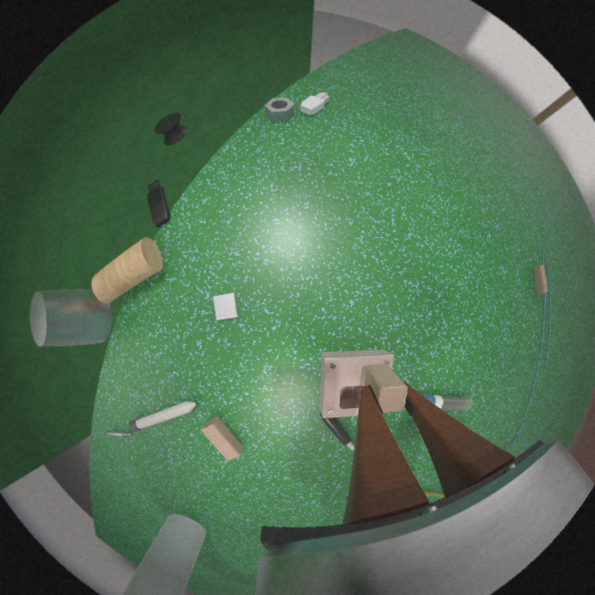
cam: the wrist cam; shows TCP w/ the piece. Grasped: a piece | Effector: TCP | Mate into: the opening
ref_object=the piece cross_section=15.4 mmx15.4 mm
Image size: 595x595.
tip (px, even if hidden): [376, 374]
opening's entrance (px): [352, 397]
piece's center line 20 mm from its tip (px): [384, 387]
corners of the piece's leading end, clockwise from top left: [366, 365], [387, 364], [385, 383], [365, 384]
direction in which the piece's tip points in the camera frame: [0.10, -0.06, 0.99]
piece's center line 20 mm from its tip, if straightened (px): [388, 384]
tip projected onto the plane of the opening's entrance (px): [371, 370]
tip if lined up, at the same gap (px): [355, 403]
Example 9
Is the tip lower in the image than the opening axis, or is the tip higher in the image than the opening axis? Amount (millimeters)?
19.8 mm higher
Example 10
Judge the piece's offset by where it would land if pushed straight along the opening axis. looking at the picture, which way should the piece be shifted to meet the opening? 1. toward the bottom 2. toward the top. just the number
1
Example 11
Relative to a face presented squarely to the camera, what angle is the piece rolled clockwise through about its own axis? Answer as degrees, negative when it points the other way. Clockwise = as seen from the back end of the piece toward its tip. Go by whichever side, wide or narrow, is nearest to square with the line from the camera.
36
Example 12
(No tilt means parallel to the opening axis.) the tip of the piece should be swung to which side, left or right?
left
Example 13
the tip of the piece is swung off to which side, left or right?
right
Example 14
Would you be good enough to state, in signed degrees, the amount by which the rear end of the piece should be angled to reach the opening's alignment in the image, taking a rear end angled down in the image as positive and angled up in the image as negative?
-4°
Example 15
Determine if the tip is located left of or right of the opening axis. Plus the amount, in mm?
13.1 mm right
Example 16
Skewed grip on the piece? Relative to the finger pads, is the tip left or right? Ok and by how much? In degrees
6 degrees right
